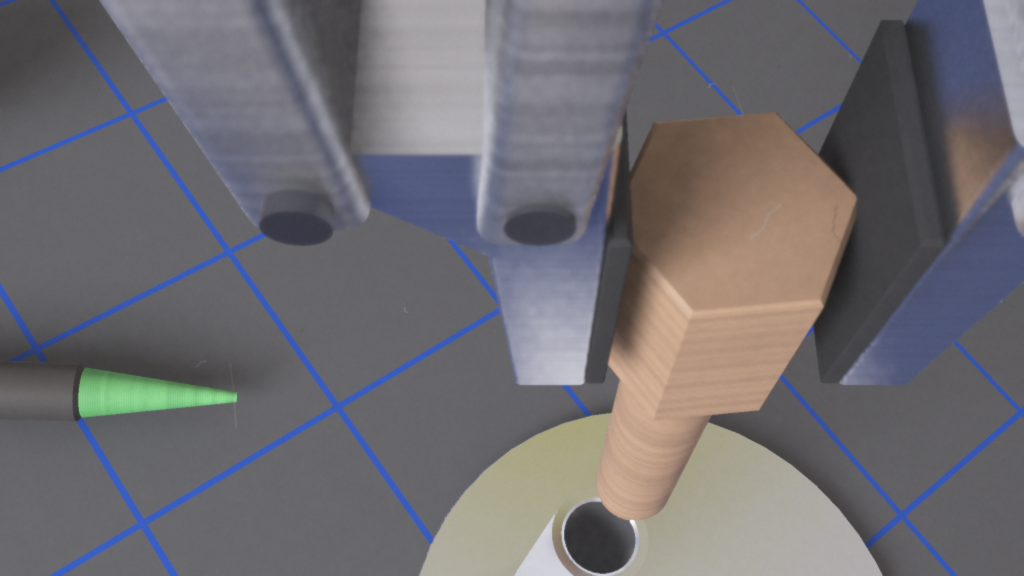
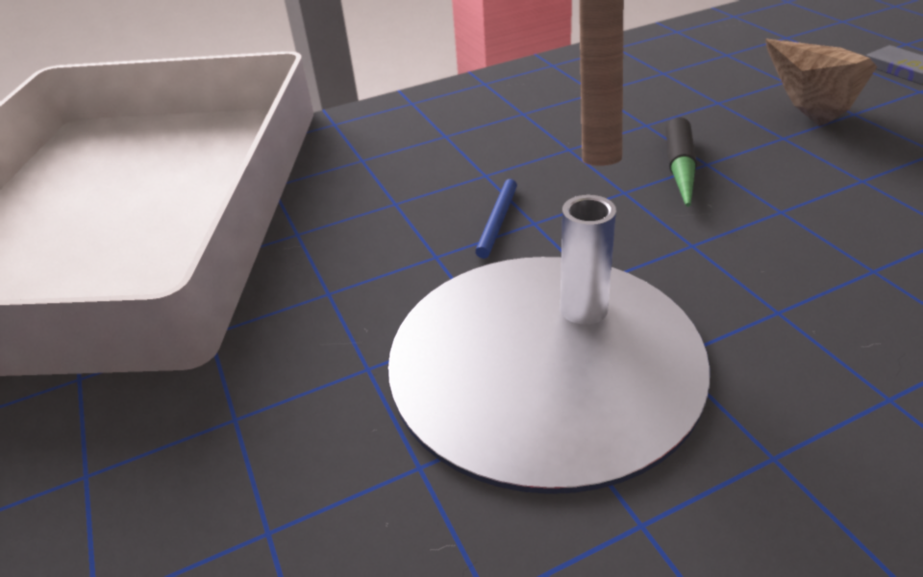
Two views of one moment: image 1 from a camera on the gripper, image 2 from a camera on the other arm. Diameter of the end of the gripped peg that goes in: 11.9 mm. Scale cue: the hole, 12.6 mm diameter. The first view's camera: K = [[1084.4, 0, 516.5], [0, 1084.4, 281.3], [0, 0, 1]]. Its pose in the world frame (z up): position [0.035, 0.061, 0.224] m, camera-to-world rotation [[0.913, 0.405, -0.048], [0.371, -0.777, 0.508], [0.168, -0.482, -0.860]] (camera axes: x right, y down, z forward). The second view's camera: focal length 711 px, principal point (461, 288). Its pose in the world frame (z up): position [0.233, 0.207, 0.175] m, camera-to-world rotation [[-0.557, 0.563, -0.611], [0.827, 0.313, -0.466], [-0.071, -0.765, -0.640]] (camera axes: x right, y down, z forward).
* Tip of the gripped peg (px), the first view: (633, 483)
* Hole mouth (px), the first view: (600, 536)
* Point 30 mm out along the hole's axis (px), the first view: (648, 479)
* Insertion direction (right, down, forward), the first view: [-0.17, 0.48, 0.86]
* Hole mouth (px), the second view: (589, 209)
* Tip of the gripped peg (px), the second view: (602, 158)
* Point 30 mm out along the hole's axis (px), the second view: (593, 123)
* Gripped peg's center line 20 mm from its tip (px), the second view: (601, 92)
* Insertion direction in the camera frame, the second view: [0.07, 0.77, 0.64]
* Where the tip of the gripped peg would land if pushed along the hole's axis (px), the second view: (598, 211)
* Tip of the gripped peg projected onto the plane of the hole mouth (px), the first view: (604, 518)

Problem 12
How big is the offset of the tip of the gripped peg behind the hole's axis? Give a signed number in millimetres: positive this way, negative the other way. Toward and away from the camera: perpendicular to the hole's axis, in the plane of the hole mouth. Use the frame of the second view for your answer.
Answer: -1

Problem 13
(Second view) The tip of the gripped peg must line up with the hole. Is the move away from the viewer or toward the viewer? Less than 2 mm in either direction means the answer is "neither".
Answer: neither

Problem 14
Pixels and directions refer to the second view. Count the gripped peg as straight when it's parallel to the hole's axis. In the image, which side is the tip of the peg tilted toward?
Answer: Right

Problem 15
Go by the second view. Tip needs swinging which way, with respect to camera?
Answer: Away from the camera.

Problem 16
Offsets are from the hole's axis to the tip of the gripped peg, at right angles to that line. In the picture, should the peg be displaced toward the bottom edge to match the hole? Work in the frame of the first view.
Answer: Yes

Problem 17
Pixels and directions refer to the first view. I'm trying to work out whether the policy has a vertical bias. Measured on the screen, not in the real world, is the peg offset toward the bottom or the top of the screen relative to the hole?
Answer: Top

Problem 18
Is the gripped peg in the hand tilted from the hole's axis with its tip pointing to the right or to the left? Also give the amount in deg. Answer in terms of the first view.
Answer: Right, 10°
